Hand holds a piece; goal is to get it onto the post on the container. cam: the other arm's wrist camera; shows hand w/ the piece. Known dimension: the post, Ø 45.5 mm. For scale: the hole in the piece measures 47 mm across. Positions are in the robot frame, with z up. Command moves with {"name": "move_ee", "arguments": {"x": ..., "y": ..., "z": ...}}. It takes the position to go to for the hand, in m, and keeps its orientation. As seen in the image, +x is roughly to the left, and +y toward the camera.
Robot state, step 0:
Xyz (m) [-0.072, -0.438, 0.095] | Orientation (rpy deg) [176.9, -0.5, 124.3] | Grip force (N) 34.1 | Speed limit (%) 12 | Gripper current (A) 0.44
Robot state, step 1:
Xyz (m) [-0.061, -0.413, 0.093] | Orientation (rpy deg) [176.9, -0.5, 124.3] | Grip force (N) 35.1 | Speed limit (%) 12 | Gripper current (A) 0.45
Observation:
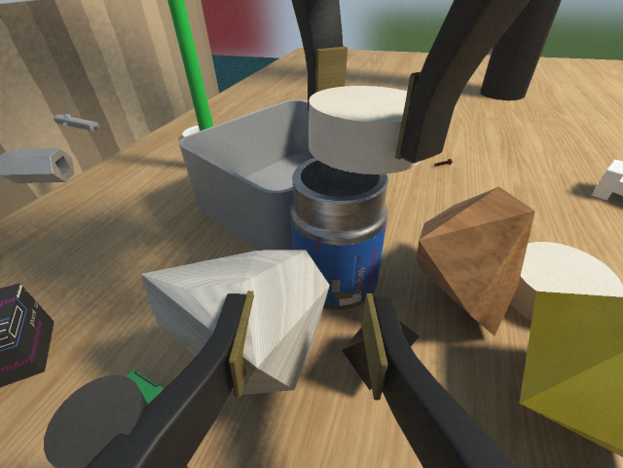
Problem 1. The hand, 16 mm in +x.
{"name": "move_ee", "arguments": {"x": -0.045, "y": -0.413, "z": 0.093}}
